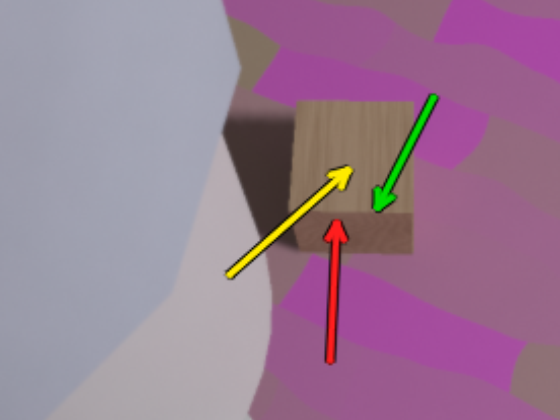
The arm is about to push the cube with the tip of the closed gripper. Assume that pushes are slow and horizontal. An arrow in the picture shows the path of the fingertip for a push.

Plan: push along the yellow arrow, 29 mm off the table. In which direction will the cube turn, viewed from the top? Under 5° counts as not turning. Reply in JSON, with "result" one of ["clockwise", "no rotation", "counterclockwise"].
{"result": "no rotation"}
